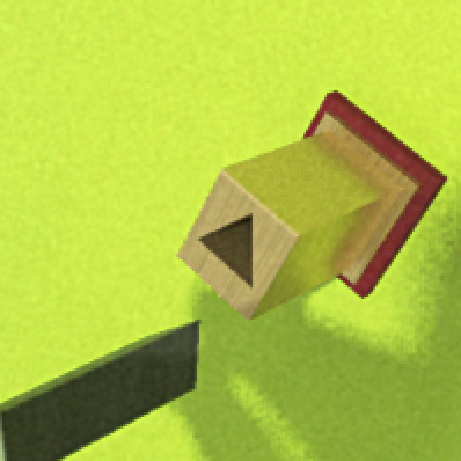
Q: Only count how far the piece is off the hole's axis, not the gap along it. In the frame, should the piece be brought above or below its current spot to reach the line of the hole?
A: Above

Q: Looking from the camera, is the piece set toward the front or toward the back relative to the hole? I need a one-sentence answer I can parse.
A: It is set toward the front.

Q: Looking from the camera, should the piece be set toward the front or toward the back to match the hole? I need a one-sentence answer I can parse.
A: It should be set toward the back.

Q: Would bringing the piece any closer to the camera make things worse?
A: Yes
